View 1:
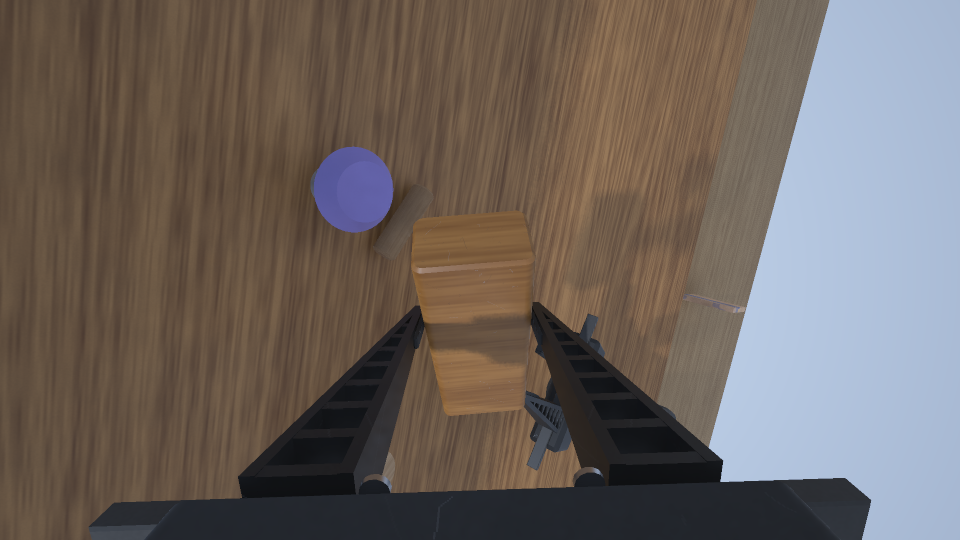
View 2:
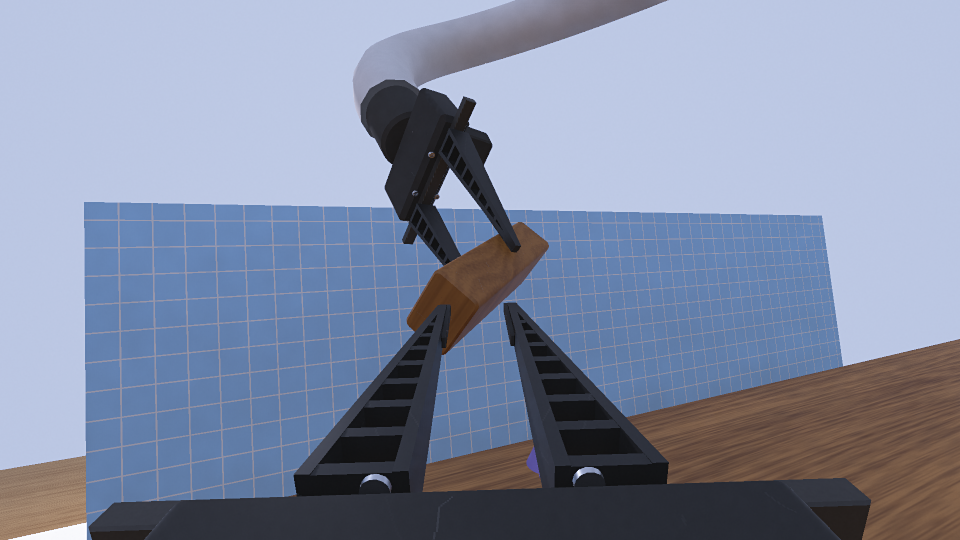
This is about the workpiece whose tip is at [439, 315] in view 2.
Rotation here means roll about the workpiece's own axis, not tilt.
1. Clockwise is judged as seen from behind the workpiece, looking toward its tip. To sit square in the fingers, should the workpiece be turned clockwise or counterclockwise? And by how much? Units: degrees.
3° clockwise
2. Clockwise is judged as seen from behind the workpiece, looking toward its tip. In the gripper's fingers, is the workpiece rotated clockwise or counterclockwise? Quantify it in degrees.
3° counterclockwise
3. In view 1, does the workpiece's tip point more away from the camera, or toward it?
away
